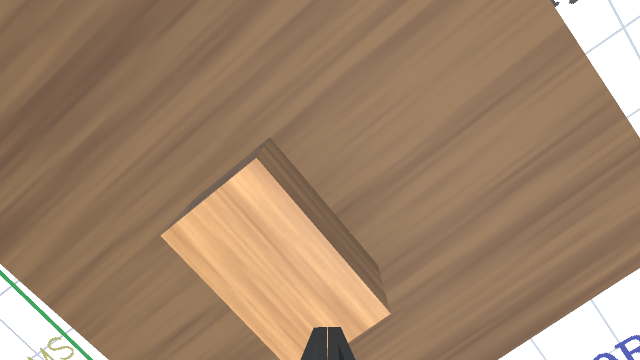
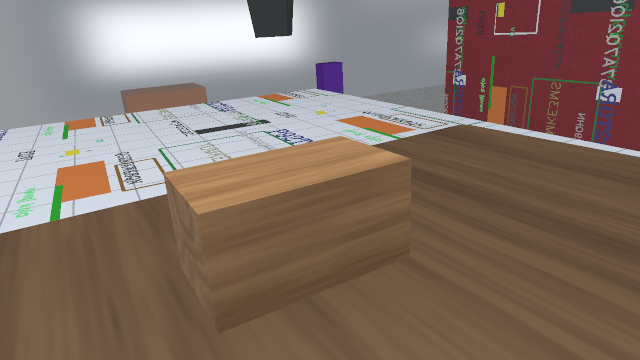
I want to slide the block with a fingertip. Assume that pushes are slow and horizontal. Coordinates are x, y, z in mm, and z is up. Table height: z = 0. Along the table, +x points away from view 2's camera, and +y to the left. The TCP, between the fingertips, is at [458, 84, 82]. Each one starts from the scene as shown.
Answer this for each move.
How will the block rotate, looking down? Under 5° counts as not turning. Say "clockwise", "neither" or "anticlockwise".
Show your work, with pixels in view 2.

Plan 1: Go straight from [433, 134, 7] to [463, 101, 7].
Center of mass: [291, 216]
Path: [114, 328] to [248, 266]
Looking along the push, its line passes 1 mm left of the center of mass.
That leaves almost no lever to turn it.
Answer: neither

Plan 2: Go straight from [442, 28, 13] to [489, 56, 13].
Center of mass: [291, 216]
Path: [479, 273] to [367, 212]
Looking along the push, its line passes 32 mm right of the center of mass.
Pushing on the right turns it counterclockwise.
Answer: anticlockwise

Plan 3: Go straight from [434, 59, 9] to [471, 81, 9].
Center of mass: [291, 216]
Path: [378, 309] to [303, 247]
Looking along the push, its line passes 1 mm right of the center of mass.
That leaves almost no lever to turn it.
Answer: neither

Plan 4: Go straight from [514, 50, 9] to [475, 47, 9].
Center of mass: [291, 216]
Path: [375, 198] to [394, 238]
Looking along the push, its line passes 38 mm left of the center of mass.
Pushing on the left turns it clockwise.
Answer: clockwise

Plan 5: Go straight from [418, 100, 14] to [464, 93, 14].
Center of mass: [291, 216]
Path: [216, 339] to [268, 245]
Looking along the push, its line passes 6 mm left of the center of mass.
Pushing on the left turns it clockwise.
Answer: clockwise

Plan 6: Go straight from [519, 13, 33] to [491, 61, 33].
Center of mass: [291, 216]
Path: [455, 140] to [354, 165]
The line of the push goes through the center of mass.
That leaves almost no lever to turn it.
Answer: neither
